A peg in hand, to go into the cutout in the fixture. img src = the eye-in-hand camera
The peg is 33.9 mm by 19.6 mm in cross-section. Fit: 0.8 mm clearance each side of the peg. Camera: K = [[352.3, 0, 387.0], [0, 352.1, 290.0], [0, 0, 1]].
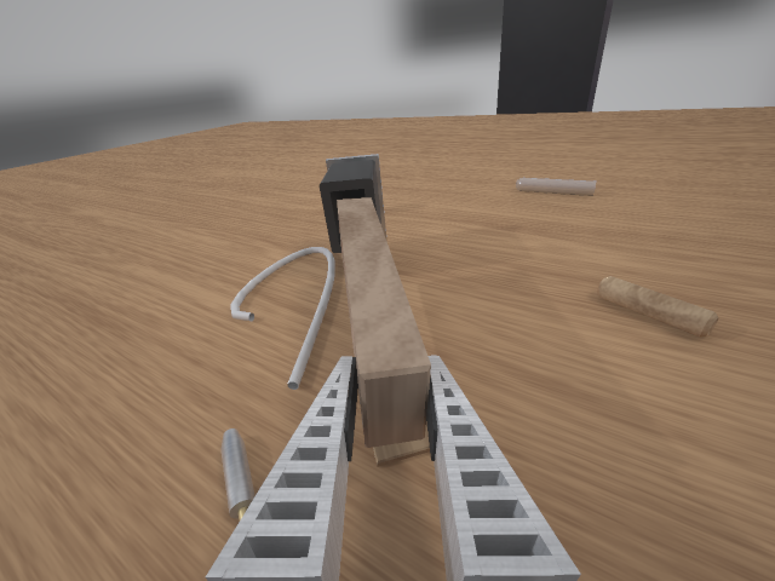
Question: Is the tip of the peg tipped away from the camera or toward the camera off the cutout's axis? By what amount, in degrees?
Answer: 0.0°
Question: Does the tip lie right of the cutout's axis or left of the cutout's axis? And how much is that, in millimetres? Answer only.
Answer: Right, 3.7 mm
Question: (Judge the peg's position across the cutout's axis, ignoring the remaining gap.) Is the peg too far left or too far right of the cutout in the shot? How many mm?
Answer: Right, 3.7 mm
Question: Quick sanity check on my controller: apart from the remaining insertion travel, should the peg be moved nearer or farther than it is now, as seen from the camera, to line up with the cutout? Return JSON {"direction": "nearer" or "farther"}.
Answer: {"direction": "farther"}
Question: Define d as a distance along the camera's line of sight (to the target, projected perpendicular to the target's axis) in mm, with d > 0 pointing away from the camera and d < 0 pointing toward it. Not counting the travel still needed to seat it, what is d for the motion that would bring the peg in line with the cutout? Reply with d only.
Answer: 1.3
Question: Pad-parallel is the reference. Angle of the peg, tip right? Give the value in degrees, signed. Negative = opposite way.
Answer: -9.2
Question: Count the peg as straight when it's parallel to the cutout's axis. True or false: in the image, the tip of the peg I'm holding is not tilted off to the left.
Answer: False
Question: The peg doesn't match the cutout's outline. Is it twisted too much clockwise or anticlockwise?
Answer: clockwise
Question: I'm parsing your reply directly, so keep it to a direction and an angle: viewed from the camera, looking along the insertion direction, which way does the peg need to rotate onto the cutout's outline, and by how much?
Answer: counterclockwise 4.5°
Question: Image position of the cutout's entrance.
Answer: (351, 217)
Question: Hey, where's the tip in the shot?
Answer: (355, 225)
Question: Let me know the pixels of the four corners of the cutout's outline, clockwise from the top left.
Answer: (329, 191), (364, 188), (370, 242), (339, 244)
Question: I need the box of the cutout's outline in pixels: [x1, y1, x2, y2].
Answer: [329, 188, 370, 244]
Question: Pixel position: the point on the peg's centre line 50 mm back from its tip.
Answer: (364, 267)
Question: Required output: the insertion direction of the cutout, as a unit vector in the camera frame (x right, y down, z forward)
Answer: [0.00, -0.53, 0.85]
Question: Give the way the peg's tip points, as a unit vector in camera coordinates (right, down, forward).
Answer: [-0.16, -0.56, 0.81]
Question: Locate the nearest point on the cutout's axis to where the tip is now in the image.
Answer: (349, 225)
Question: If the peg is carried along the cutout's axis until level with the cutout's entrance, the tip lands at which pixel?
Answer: (357, 217)
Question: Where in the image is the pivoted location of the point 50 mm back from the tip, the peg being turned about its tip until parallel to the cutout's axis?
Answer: (347, 264)
